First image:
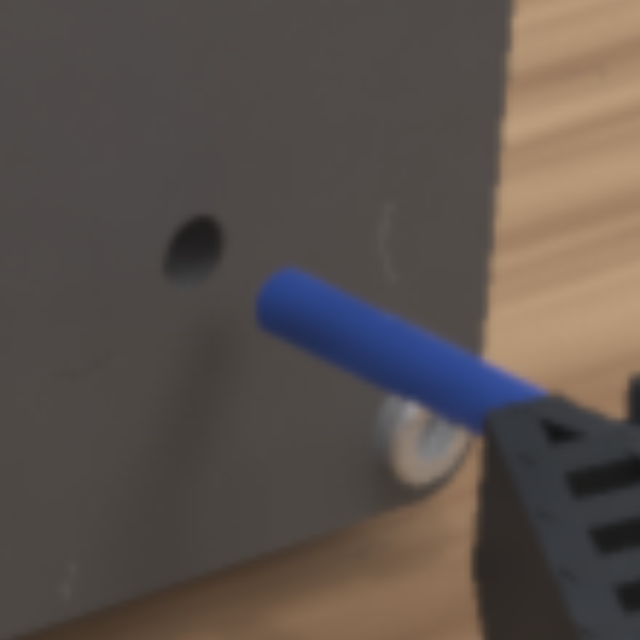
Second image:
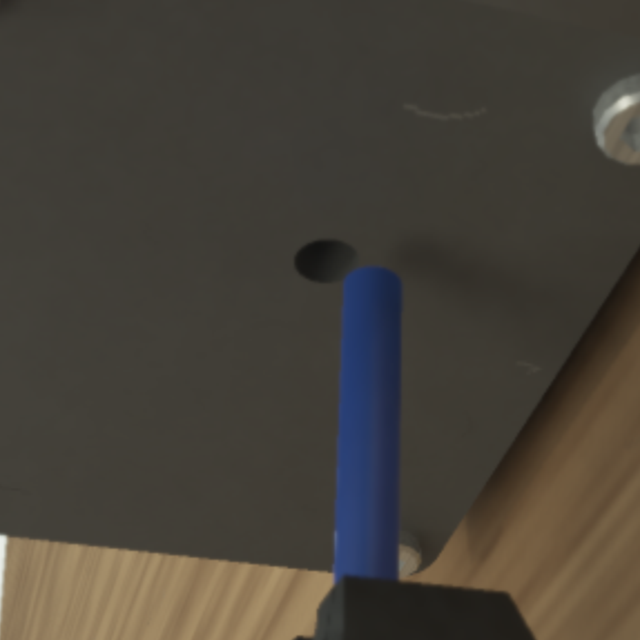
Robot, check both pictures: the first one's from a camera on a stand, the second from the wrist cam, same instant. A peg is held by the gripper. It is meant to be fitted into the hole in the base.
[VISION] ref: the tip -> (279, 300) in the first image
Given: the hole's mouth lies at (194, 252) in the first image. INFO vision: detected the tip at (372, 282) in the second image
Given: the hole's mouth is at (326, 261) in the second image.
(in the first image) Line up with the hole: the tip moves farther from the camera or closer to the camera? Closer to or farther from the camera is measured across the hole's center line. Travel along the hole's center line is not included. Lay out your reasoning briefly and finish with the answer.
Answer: The first image: tip at (279, 300), hole at (194, 252)
The second image: tip at (372, 282), hole at (326, 261)
Let g be the gap along the axis, d the offset away from the first image's camera, and s the offset downward in the first image
s ≈ 0.2 mm
In the first image it looks 5.7 mm out along the axis: 0.75 g + 0.66 d = 5.7
In the second image it looks 1.6 mm out along the axis: 0.75 g - 0.42 d + 0.52 s = 1.6
Solving: g = 4.2 mm, d = 3.9 mm
So: closer

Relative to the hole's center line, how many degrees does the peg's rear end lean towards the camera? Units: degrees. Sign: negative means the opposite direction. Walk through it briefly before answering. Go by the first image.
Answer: If it were straight, the peg would be seen about 49° from end-on
It's seen about 45° from end-on
Its rear end leans 49 - 45 = 4° closer to the camera, so its tip points farther from the camera
So: 4
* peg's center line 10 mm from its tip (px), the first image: (389, 353)
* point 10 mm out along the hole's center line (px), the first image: (309, 312)
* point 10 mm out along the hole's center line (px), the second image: (332, 370)
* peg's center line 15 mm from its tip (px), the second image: (368, 464)
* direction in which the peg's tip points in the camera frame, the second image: [0.02, -0.85, 0.53]
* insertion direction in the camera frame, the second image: [-0.06, -0.83, 0.56]
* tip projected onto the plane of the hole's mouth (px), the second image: (369, 237)
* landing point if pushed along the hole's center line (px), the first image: (231, 275)
